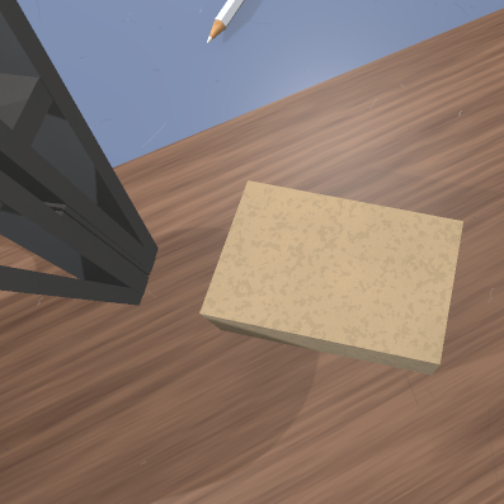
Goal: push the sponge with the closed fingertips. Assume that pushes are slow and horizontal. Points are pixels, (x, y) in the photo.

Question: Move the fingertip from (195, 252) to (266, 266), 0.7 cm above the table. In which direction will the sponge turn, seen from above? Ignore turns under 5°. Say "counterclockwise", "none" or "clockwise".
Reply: none
